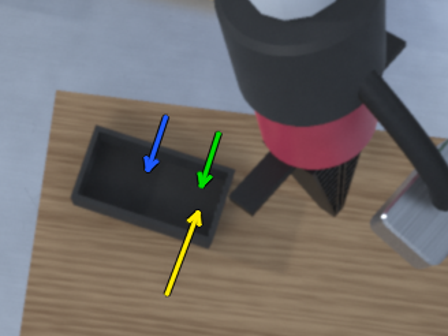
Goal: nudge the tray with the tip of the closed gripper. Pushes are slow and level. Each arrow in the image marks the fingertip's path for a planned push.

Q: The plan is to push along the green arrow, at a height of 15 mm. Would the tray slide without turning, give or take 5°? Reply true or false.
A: false
